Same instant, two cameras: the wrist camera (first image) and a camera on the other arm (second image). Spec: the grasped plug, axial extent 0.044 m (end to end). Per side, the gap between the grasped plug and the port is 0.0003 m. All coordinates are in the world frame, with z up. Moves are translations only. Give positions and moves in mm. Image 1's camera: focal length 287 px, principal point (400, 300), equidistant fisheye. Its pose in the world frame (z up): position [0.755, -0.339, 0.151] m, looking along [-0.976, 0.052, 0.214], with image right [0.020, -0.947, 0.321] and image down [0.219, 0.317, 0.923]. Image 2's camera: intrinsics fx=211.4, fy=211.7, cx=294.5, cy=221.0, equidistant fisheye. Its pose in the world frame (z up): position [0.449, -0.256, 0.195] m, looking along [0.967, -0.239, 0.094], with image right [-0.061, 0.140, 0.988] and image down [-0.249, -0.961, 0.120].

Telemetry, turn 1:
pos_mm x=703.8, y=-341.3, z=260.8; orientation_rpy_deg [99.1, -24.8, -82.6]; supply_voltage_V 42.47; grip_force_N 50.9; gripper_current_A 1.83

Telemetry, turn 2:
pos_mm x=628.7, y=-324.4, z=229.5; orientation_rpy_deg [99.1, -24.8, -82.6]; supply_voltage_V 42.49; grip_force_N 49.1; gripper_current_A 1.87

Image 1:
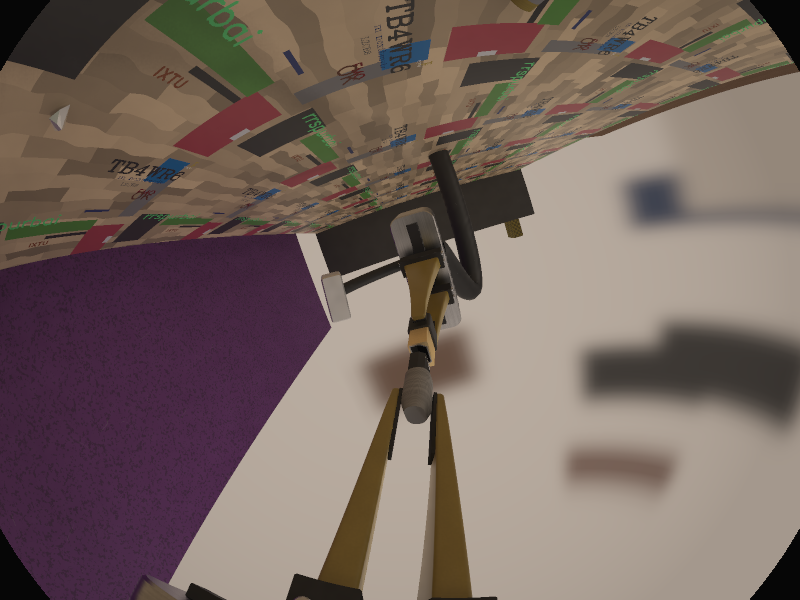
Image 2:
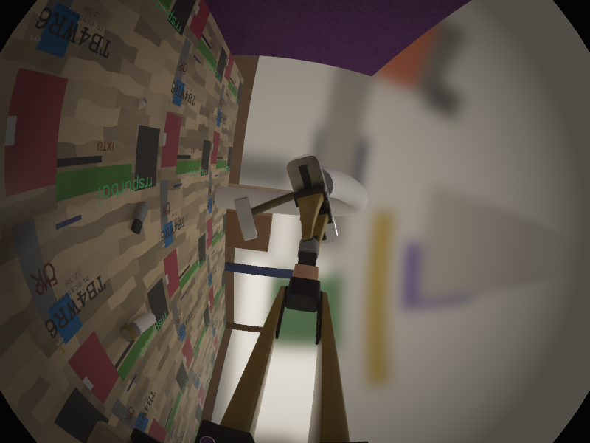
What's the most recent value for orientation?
[99.1, -24.8, -82.6]
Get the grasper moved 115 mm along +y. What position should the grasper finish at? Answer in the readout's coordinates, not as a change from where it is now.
x=628.7, y=-209.4, z=229.5
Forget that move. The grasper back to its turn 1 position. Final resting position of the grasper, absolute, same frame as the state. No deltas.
x=703.8, y=-341.3, z=260.8
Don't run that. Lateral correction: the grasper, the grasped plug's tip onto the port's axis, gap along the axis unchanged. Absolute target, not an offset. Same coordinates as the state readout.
x=628.7, y=-324.3, z=229.5
